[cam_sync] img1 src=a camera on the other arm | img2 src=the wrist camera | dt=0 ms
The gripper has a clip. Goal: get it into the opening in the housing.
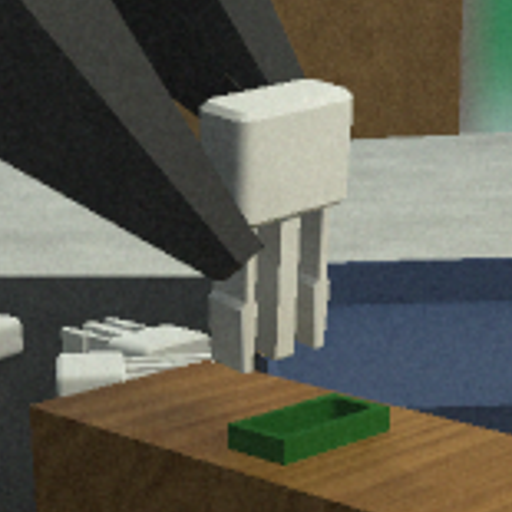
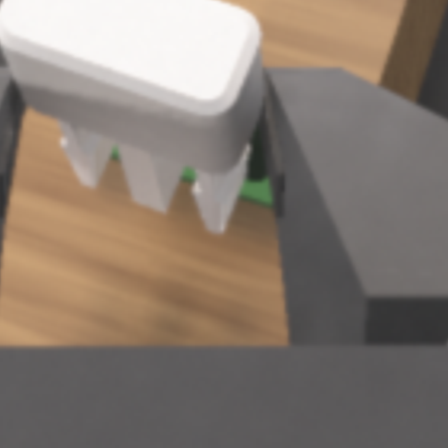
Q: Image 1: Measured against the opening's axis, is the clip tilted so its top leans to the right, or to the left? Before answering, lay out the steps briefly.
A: Lower end at (267, 352)
30 mm back along its center line: (275, 153)
If it were straight, that would be at (264, 146)
The difference has a component of 11.1 px to the right
At about 7.14 px/mm, that's 11.1 / 7.14 = 1.6 mm
Its top leans asin(1.6 / 30) = 3° that way, so its lower end points to the left
Answer: right
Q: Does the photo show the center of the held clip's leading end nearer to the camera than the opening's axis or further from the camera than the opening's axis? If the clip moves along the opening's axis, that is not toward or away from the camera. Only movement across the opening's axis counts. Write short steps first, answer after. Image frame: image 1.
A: Image 1: lower end at (267, 352), opening at (309, 415)
Image 2: lower end at (162, 178), opening at (198, 127)
Let g be the gap along the axis, d the offset away from image 1's camera, and s the offset to the right in image 1
s ≈ -6.0 mm
In image 1 it looks 9.4 mm out along the axis: 0.96 g + 0.29 d = 9.4
In image 2 it looks -6.2 mm across the axis (right is positive): -0.99 d + 0.17 s = -6.2
Solving: g = 8.2 mm, d = 5.2 mm
Answer: further
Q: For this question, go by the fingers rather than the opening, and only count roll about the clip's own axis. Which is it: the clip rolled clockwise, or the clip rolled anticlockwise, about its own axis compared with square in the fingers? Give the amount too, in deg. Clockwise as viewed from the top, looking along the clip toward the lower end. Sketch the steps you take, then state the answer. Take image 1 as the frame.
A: Across its lower end, its midline runs from (227, 366) to (307, 338)
Square in the fingers, that would run from (245, 372) to (289, 333)
So it's rolled about 23° clockwise
Answer: clockwise, 23 degrees
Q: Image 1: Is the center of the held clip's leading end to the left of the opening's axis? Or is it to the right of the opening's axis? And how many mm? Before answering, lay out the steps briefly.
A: Lower end at (267, 352), opening at (309, 415)
Gap along the axis ≈ 8.2 mm
Pushed straight in, it lands at (268, 405)
Its miss has a component of 40.7 px to the left
Scale that way ≈ 6.78 px/mm
Offset = 40.7 / 6.78 = 6.0 mm
Answer: left, 6.0 mm
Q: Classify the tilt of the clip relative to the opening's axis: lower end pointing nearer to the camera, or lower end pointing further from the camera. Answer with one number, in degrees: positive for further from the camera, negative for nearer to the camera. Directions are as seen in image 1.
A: 9
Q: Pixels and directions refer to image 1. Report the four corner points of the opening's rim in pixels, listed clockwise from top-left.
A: (242, 423), (333, 396), (374, 406), (283, 435)
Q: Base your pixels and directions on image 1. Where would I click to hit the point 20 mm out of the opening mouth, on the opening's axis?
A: (308, 280)
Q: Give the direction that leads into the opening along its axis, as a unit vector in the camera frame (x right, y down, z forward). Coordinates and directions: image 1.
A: [0.02, 0.95, 0.32]
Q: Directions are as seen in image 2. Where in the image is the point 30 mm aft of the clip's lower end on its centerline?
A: (134, 63)
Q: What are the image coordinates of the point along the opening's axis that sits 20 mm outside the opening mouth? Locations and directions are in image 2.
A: (161, 76)
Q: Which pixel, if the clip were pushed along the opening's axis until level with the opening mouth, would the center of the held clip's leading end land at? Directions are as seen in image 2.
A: (178, 195)
